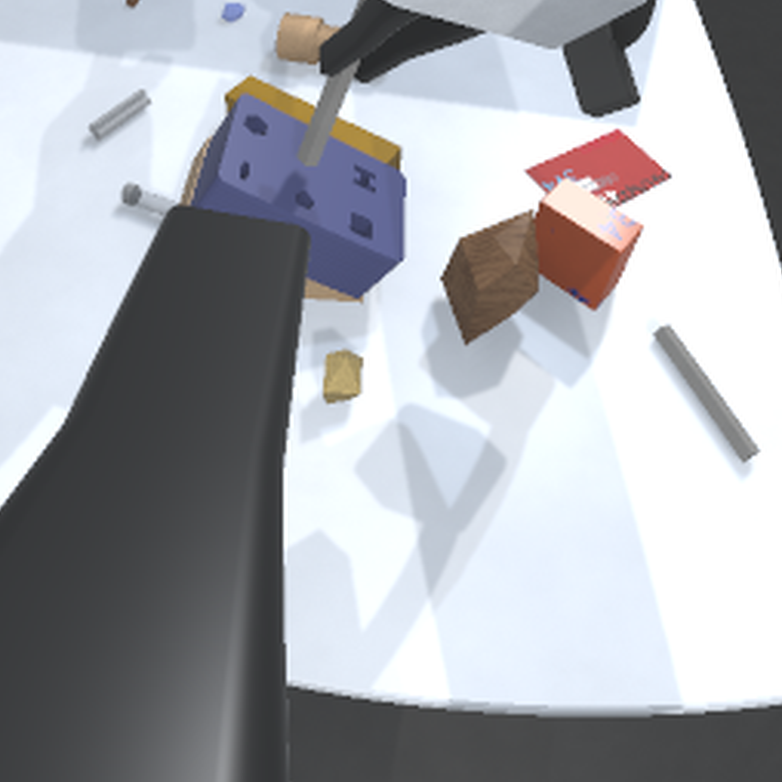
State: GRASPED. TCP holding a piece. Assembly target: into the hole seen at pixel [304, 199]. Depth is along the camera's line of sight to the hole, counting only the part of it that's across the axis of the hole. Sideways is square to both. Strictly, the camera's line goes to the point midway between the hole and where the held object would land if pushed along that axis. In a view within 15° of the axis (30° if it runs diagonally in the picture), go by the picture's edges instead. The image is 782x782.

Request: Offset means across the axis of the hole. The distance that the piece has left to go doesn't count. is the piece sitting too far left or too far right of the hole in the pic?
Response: too far left

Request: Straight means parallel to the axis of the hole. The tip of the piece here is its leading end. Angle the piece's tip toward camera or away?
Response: away

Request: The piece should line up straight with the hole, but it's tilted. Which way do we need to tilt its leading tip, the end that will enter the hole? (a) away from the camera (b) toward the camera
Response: a

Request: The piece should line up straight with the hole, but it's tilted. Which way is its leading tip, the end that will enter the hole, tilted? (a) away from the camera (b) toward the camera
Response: b

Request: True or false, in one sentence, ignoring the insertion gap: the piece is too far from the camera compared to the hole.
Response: True, it is too far from the camera.

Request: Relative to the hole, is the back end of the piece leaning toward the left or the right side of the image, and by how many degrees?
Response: Toward the left side, 15.8 degrees

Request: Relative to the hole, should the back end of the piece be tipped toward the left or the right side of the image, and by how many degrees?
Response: Toward the right side, 15.8 degrees

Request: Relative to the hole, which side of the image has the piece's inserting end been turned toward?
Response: Right
